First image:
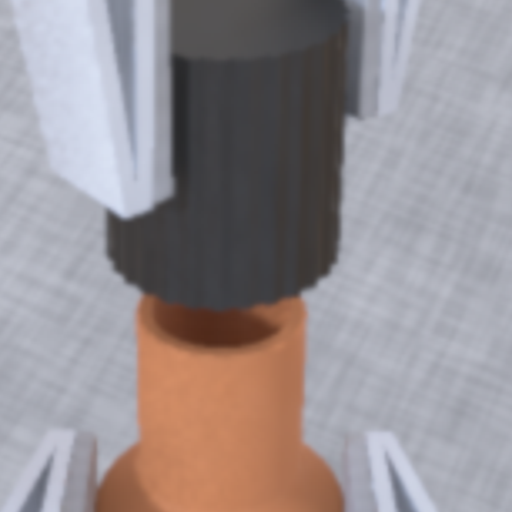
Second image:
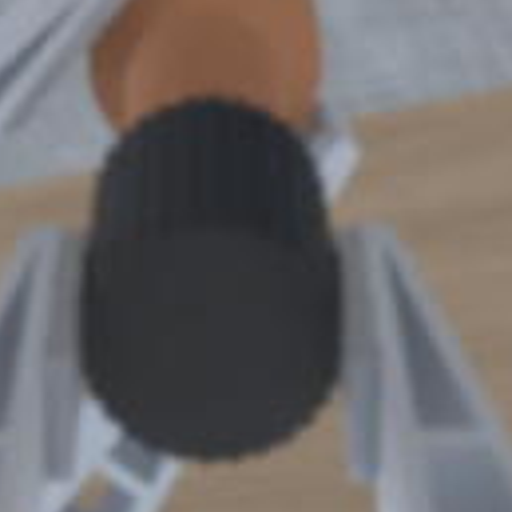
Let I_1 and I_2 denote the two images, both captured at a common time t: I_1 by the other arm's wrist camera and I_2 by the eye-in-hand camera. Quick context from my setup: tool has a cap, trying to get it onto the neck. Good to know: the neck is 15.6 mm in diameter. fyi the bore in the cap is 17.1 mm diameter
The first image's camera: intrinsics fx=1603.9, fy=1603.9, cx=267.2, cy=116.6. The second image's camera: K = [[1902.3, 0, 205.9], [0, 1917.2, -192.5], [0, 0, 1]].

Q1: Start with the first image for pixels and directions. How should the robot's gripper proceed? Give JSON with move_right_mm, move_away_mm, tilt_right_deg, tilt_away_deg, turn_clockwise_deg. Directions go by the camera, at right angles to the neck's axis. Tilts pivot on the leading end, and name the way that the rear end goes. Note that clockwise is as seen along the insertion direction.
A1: {"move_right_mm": -0.1, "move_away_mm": 0.0, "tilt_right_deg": 0, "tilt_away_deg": 0, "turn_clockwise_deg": 0}
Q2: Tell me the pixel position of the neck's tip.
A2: (221,308)
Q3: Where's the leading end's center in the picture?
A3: (223,245)
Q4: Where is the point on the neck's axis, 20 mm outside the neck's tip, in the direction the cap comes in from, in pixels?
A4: (223,110)
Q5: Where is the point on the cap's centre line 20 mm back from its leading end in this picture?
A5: (224,39)
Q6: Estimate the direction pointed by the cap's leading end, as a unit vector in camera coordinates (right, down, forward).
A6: [-0.02, 0.89, 0.45]
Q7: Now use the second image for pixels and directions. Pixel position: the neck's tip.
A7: (207,166)
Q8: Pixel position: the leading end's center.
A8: (209,202)
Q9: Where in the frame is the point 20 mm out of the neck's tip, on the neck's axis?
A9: (210,282)
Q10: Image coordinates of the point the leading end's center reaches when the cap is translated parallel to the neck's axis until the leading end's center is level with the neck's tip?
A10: (208,167)
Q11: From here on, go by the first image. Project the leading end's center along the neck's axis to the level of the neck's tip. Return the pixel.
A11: (222,308)
